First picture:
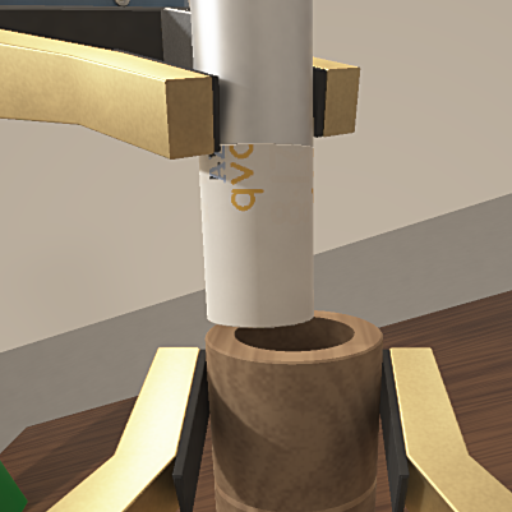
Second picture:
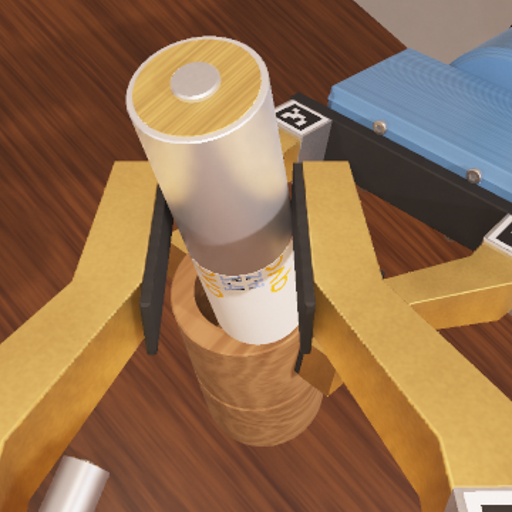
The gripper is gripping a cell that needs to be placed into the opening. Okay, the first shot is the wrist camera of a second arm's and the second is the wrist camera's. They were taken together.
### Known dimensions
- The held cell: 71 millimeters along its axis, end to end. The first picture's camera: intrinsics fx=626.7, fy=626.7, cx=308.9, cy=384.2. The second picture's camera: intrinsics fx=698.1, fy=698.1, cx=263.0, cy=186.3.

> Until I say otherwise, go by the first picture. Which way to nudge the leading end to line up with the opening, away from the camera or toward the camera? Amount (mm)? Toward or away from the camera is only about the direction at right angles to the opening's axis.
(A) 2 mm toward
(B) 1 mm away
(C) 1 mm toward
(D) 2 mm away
A

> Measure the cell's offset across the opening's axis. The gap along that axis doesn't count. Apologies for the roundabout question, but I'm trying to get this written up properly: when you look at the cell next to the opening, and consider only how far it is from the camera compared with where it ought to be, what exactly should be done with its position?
Move it closer to the camera

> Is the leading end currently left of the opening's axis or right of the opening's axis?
Left

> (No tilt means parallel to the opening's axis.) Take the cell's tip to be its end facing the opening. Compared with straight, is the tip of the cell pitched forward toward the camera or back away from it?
The tip is pitched forward toward the camera.
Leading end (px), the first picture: (260, 318)
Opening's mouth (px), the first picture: (294, 332)
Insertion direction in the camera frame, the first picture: [0.00, 0.93, 0.37]
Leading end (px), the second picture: (260, 301)
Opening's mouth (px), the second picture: (244, 286)
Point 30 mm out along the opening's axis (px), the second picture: (229, 207)
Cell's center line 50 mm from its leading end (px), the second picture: (221, 168)
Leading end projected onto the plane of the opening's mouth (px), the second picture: (261, 306)
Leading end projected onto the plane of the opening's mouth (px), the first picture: (261, 329)

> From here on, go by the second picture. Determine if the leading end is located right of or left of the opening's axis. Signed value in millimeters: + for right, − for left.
3

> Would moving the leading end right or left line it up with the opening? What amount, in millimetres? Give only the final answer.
Left, 3 mm
